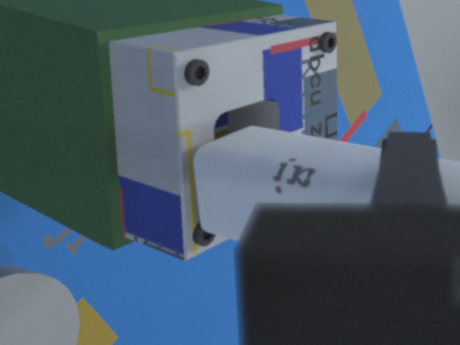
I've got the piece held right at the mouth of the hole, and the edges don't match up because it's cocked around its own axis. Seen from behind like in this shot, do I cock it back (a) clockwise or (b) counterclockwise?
a
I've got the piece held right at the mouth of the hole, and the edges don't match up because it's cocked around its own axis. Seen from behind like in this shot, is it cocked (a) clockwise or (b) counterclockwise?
b
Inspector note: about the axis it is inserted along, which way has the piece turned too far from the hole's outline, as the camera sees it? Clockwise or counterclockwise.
counterclockwise
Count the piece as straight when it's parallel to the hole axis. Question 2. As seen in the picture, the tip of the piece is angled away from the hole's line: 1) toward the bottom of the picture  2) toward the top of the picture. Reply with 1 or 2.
1
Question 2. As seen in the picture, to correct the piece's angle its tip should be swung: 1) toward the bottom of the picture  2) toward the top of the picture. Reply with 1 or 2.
2
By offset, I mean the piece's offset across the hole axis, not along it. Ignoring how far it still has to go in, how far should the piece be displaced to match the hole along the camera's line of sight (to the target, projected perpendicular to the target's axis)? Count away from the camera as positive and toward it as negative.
+5.5 mm
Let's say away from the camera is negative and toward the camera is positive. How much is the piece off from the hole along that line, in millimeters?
+5.5 mm
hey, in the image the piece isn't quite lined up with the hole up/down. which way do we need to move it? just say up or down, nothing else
up
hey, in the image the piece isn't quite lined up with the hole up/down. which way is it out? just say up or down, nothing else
down
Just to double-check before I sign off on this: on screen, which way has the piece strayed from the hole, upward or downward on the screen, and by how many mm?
Downward, 8.4 mm
